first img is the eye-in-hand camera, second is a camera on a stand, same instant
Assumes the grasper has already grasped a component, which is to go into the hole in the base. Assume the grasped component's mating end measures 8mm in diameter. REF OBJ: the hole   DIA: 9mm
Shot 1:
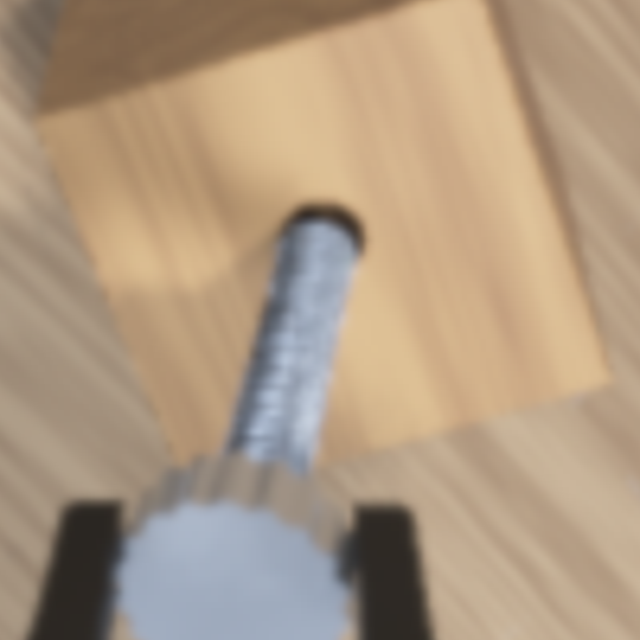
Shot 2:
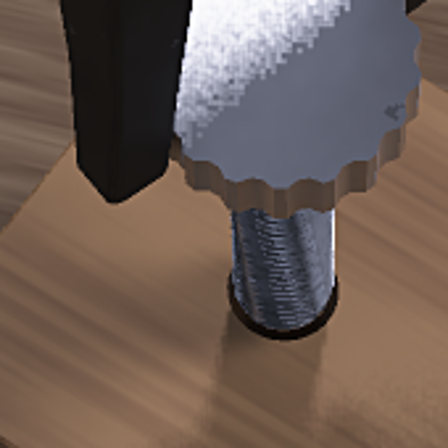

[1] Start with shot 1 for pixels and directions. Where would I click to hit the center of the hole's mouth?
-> [322, 239]
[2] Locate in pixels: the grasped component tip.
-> [317, 254]
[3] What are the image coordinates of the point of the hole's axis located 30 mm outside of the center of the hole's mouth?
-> [324, 408]
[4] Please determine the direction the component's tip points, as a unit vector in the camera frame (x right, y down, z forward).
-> [0.17, -0.37, 0.91]
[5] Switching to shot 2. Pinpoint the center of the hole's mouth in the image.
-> [283, 289]
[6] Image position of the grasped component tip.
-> [283, 284]
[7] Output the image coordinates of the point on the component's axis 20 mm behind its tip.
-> [282, 200]
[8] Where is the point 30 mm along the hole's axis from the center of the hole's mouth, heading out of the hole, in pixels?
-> [309, 105]
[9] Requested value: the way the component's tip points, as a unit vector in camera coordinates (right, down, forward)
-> [-0.02, 0.46, 0.89]
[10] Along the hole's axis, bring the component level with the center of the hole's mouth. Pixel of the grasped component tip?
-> [281, 296]
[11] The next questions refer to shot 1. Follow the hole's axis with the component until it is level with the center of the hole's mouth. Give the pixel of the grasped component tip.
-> [317, 243]
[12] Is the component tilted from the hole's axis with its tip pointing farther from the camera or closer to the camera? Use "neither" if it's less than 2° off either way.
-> Closer
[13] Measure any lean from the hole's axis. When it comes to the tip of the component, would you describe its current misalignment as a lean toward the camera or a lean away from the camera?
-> Toward
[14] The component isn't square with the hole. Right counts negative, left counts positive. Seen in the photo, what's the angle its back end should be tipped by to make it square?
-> -8°
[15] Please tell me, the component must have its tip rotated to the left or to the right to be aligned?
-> To the left.
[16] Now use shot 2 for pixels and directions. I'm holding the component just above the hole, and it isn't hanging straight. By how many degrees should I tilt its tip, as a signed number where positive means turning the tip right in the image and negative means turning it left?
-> -3°
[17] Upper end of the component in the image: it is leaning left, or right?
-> left
